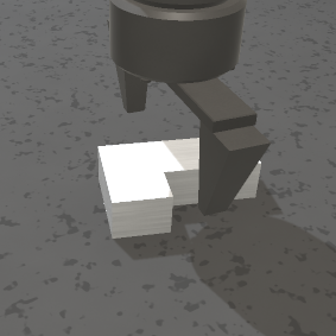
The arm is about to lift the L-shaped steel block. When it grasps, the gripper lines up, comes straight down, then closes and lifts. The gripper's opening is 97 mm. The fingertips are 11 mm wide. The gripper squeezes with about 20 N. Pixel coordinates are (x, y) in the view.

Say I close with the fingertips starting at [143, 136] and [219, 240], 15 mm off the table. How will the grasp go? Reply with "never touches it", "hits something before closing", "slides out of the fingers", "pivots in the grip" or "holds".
holds
